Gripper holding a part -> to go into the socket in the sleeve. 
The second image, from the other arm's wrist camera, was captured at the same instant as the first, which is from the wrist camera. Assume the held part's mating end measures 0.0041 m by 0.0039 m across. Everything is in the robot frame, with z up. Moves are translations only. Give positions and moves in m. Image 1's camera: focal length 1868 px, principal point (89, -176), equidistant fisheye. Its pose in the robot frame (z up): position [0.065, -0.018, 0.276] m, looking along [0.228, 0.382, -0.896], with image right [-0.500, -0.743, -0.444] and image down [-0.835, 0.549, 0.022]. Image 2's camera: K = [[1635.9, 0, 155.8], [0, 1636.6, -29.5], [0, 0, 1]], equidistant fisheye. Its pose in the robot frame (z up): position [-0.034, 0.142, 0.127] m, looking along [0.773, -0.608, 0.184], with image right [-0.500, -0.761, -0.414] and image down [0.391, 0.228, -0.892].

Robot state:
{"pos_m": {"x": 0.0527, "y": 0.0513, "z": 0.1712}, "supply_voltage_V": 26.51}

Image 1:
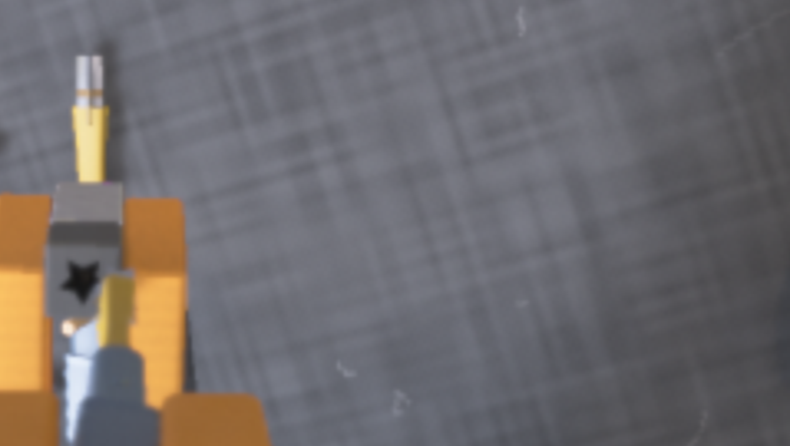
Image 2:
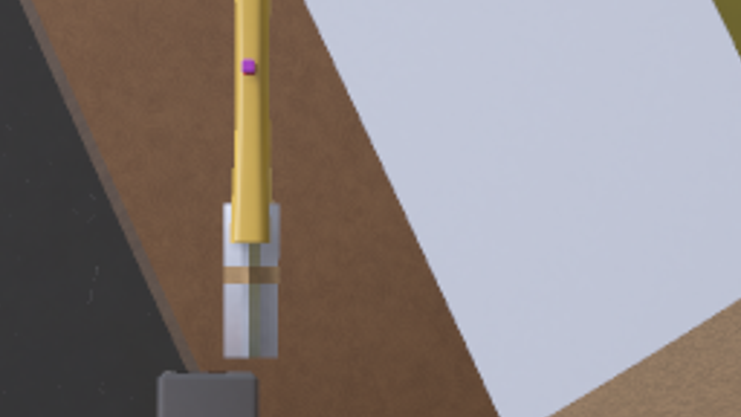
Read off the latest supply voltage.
26.51 V
